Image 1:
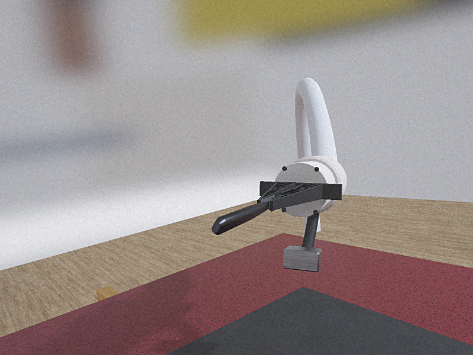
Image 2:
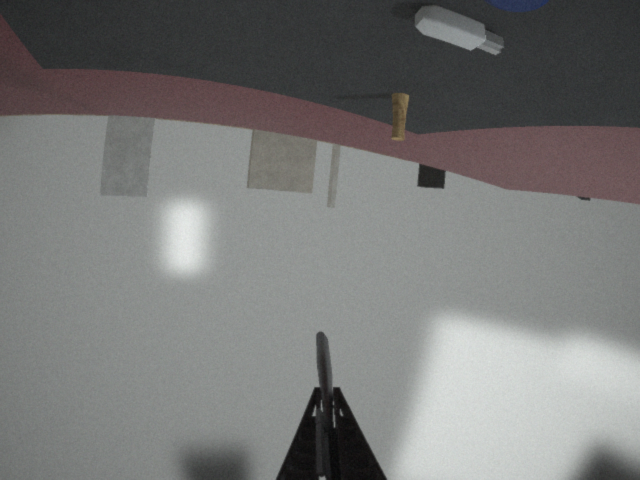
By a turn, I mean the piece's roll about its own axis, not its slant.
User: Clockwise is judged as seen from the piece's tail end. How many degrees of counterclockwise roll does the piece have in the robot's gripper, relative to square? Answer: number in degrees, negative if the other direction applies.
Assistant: 30
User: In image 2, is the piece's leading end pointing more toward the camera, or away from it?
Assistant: Away
